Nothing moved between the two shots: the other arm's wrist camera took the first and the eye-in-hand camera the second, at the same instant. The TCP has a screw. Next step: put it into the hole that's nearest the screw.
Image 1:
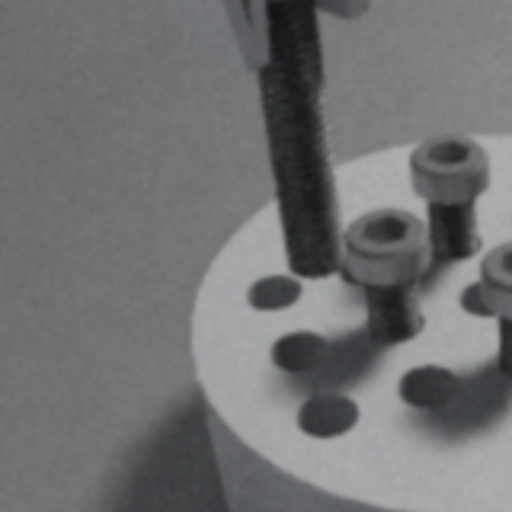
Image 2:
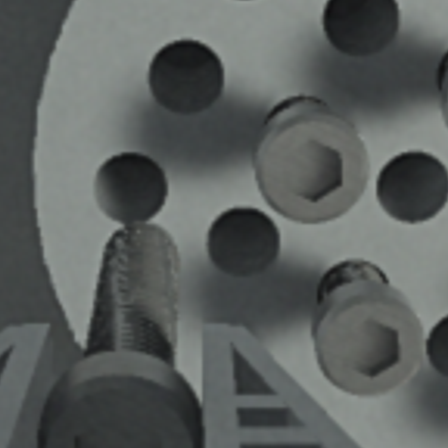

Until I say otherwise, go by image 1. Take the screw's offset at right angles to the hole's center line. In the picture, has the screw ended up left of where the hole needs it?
No
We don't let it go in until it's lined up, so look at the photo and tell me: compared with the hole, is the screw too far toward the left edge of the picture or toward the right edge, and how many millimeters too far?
Toward the right edge, 3 mm
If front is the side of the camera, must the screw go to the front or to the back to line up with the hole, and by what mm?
To the front, 2 mm.
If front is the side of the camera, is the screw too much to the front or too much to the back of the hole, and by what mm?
Too much to the back, 2 mm.
